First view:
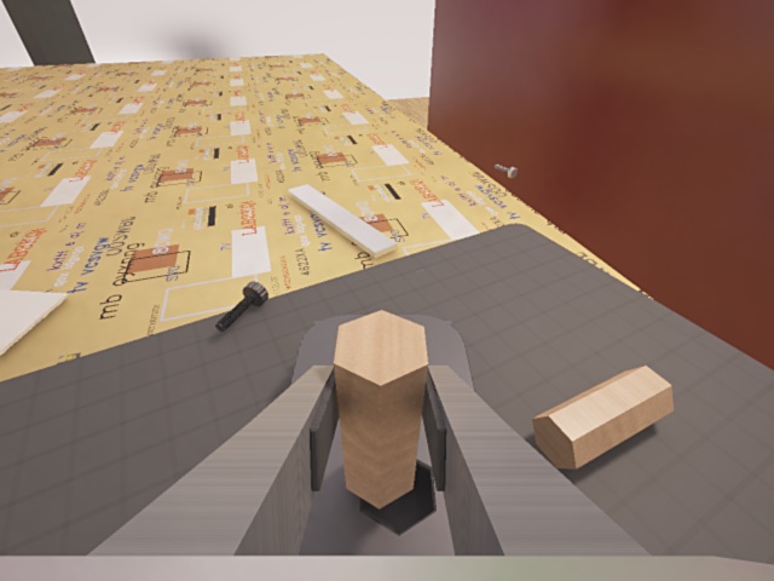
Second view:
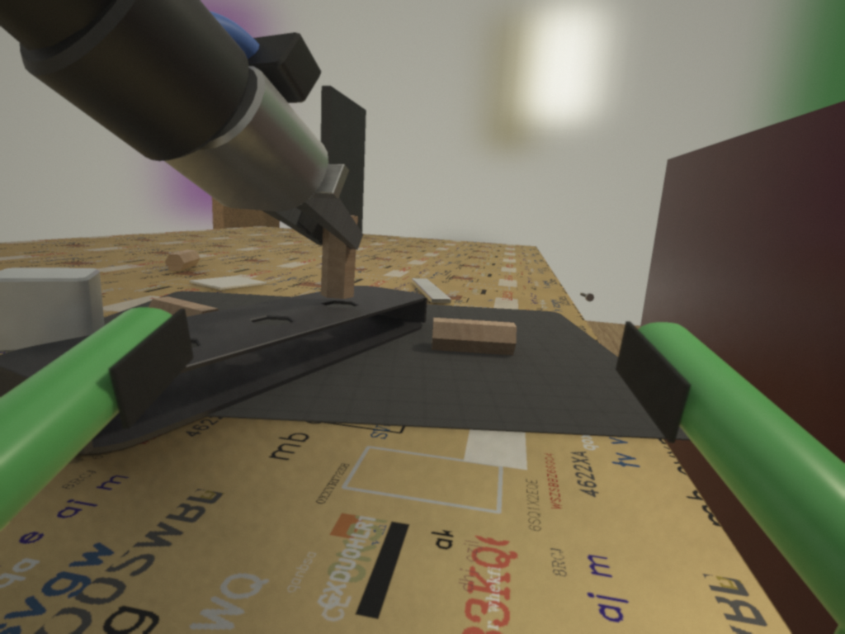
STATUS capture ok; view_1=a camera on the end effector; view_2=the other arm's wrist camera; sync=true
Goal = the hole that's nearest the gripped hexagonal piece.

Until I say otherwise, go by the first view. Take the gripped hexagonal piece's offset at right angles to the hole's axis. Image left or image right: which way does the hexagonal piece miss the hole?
Image left
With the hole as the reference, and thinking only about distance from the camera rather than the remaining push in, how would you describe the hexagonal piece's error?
Further from the camera than the target
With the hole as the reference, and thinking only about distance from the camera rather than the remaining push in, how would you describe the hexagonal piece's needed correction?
Closer to the camera
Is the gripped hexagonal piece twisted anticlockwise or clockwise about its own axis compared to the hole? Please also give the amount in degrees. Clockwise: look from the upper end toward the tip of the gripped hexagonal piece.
0°
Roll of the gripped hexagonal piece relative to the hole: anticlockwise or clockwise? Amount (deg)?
0°
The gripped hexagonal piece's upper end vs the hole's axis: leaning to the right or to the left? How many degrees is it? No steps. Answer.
1° right
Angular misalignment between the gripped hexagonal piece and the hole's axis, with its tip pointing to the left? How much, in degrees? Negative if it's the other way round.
1
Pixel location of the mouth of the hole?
[397, 488]
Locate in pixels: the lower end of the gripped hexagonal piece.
[379, 469]
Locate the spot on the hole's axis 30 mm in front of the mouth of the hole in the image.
[399, 435]
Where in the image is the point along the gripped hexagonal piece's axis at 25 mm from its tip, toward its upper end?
[380, 423]
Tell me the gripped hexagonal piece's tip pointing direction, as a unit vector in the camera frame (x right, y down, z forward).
[-0.02, 0.79, 0.61]
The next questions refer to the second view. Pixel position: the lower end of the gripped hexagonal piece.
[337, 295]
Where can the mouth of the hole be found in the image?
[340, 304]
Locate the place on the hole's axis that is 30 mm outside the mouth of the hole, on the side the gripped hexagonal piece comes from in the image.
[341, 260]
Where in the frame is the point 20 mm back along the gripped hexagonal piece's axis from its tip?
[338, 267]
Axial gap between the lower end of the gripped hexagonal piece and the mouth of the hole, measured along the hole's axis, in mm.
4.7 mm
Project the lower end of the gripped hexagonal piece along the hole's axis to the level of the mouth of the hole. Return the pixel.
[337, 302]
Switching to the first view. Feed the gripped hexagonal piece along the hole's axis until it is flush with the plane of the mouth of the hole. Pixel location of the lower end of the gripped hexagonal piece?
[380, 477]
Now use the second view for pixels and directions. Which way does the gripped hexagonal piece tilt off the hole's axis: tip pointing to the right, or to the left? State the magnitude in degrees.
1° left
